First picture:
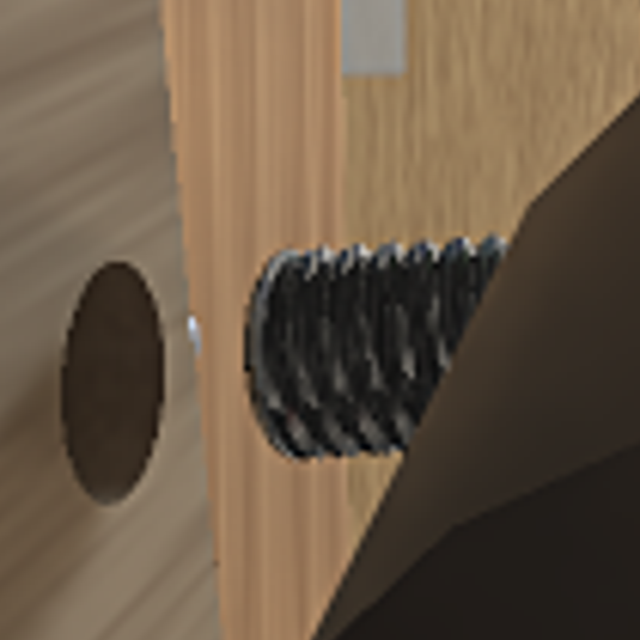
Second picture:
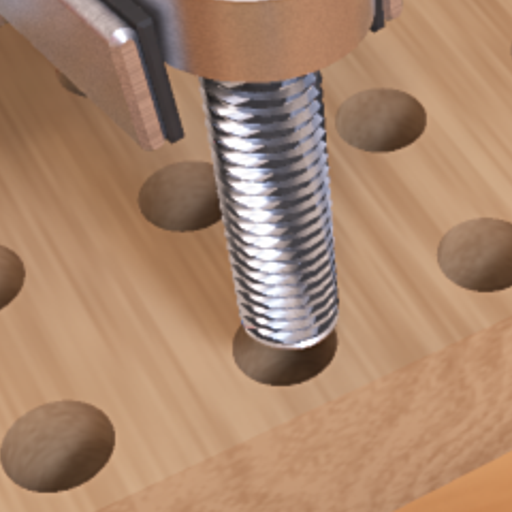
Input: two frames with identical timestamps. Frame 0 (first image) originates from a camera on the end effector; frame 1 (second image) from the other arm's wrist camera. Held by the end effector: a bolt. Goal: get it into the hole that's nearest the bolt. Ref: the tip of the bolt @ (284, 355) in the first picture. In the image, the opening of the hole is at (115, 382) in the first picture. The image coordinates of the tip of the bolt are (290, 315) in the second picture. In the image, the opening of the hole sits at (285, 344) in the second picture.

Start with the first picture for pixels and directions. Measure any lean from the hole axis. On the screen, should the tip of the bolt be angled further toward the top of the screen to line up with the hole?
Yes
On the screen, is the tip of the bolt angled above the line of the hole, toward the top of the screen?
No
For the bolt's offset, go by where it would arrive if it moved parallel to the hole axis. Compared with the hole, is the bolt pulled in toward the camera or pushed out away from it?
Pushed out
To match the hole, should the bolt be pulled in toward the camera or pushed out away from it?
Pulled in
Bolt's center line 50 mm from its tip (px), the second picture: (258, 57)
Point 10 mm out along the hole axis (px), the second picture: (276, 306)
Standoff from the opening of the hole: 11 mm
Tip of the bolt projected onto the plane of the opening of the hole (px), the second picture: (299, 356)
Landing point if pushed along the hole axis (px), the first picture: (134, 354)
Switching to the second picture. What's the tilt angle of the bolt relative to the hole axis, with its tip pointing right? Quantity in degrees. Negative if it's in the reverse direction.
-4
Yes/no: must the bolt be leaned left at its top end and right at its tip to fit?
yes
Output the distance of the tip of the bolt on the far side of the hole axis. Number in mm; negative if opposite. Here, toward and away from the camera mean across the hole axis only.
-3
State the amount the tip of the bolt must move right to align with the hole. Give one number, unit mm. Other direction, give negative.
-2
